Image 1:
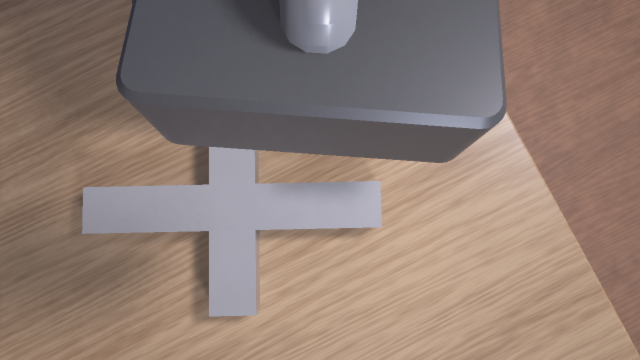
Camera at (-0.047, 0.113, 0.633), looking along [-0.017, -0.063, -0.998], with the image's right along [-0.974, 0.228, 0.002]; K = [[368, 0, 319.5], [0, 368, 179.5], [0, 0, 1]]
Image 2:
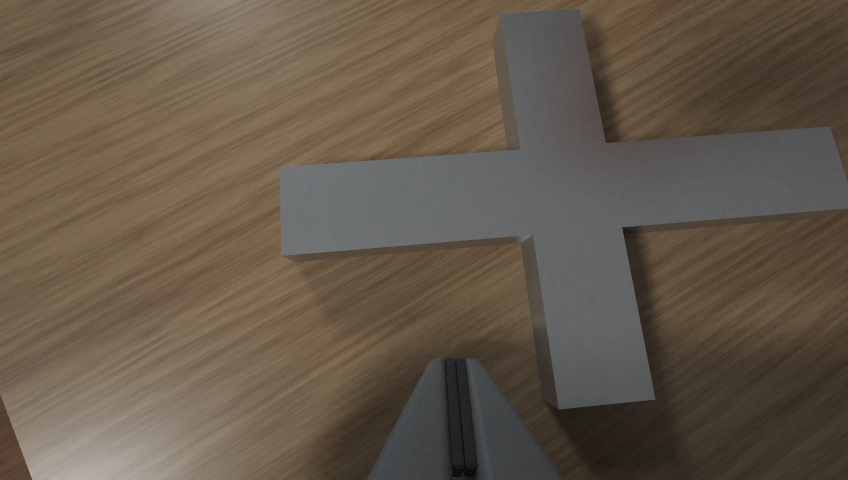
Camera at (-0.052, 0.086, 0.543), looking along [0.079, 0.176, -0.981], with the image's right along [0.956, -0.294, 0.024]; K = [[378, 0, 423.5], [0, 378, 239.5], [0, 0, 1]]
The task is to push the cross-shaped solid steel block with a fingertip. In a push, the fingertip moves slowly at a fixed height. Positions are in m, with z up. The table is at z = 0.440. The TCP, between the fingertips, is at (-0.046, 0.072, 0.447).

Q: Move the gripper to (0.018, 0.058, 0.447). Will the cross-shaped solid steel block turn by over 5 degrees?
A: Yes
